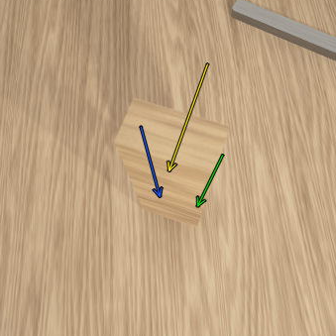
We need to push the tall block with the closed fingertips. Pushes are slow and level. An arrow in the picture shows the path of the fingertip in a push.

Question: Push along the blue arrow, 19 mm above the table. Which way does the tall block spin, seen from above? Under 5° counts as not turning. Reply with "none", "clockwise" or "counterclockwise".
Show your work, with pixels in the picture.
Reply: The push goes from (140, 126) to (159, 196).
In the picture, it goes mostly down.
The center of mass is at (173, 180). Projected to the push's height, it's at (174, 198).
The push's line passes left of the center of mass.
Pushing down, left of the center of mass, turns it counterclockwise.
Answer: counterclockwise
